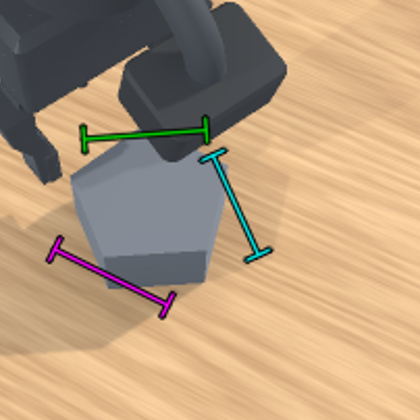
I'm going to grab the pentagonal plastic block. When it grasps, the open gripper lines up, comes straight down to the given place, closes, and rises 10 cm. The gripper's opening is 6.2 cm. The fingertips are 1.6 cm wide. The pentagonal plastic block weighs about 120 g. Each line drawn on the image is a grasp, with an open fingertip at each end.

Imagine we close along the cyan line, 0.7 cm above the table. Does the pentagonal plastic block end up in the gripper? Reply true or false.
false
